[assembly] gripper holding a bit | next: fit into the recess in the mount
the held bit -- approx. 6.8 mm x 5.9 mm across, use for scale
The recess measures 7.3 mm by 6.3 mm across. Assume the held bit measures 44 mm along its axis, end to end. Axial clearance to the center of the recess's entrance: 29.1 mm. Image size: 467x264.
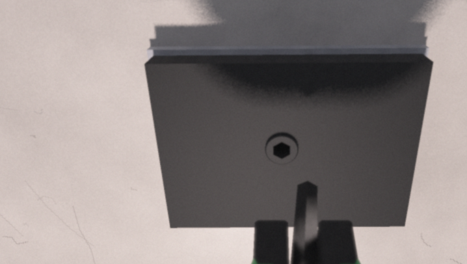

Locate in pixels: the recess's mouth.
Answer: (281, 150)
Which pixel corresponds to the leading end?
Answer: (307, 189)
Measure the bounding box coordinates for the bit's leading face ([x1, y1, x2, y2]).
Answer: [298, 181, 316, 197]
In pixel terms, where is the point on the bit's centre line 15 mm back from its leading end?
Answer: (305, 223)
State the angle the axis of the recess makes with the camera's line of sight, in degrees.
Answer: 30
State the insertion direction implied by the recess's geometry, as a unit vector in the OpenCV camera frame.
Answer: [0.00, -0.42, 0.91]
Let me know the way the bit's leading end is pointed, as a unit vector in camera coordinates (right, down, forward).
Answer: [0.11, -0.43, 0.90]
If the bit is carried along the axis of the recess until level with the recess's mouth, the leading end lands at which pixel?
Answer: (301, 142)
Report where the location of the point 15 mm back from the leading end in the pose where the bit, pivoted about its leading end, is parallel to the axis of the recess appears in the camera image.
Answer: (311, 223)
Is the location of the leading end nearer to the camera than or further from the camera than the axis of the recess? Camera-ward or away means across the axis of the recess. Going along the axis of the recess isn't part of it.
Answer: nearer
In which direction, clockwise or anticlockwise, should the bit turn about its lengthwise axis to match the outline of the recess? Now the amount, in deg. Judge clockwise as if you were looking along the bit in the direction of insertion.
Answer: 0°
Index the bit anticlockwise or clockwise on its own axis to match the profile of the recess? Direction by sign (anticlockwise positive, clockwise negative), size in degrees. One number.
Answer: 0
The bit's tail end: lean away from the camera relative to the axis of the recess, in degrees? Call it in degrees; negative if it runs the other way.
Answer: 0
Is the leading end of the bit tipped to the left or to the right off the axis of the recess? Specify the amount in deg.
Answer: 6° right
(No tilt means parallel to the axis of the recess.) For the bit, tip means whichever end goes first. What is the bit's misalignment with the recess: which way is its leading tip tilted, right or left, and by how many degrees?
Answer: Right, 6 degrees
